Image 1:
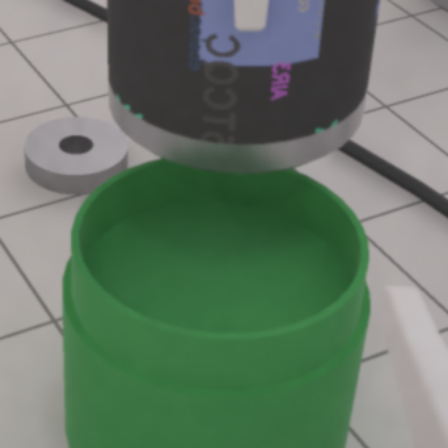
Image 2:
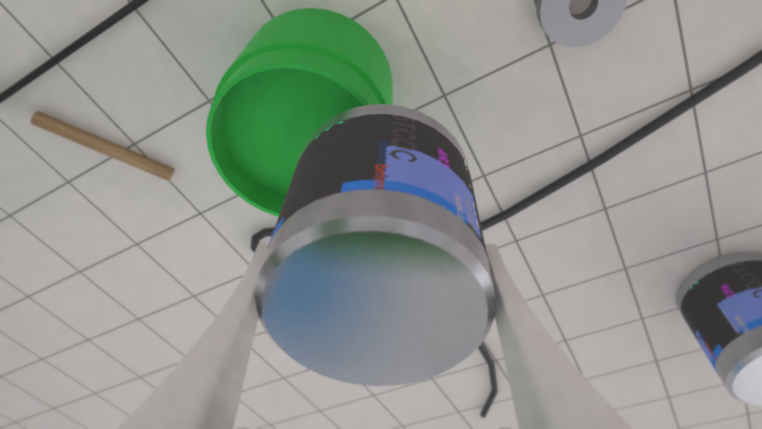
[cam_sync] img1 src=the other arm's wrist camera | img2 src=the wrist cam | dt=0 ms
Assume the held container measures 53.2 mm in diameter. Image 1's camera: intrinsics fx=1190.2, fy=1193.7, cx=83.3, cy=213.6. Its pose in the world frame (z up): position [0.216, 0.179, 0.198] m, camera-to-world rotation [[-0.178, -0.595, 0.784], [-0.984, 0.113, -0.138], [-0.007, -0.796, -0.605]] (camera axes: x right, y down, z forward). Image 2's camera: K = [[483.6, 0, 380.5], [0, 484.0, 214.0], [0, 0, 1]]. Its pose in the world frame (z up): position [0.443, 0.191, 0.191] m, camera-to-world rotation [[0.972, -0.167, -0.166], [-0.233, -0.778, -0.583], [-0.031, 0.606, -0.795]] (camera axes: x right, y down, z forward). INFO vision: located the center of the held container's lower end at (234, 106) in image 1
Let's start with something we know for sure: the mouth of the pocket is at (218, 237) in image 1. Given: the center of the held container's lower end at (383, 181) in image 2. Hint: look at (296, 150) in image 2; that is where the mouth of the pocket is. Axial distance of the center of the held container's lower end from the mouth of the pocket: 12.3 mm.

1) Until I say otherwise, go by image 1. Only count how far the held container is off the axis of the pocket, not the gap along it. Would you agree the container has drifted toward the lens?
No
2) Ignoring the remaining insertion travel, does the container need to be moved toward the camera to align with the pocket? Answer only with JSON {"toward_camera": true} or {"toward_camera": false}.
{"toward_camera": true}
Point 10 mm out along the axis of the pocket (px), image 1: (221, 196)
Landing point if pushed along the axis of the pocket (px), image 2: (384, 161)
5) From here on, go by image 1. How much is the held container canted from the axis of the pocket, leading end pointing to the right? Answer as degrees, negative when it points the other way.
+1
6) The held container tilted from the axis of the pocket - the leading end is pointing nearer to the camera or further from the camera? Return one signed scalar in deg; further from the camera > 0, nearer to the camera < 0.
+1
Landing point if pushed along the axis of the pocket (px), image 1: (230, 154)
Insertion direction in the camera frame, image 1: [0.01, 0.80, 0.61]
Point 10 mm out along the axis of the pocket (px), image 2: (290, 166)
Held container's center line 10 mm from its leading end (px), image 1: (237, 64)
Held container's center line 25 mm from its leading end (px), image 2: (379, 231)
